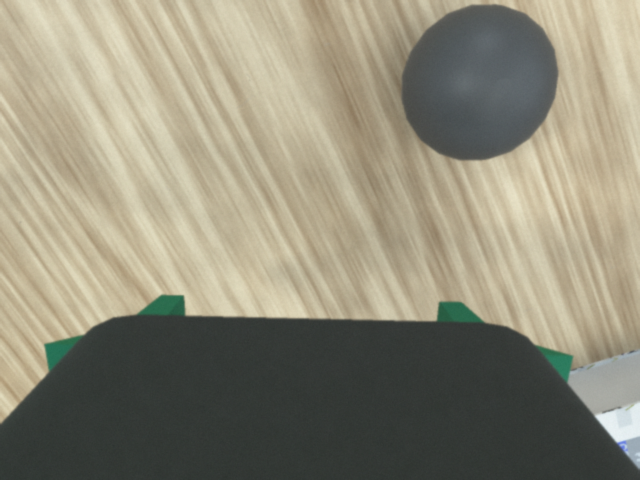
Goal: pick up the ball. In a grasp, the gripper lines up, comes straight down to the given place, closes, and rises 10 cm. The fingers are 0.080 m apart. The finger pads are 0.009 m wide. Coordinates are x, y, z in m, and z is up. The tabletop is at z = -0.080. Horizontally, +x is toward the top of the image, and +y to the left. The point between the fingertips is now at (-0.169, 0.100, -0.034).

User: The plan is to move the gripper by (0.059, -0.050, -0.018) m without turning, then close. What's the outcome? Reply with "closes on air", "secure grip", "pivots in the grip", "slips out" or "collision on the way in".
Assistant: secure grip
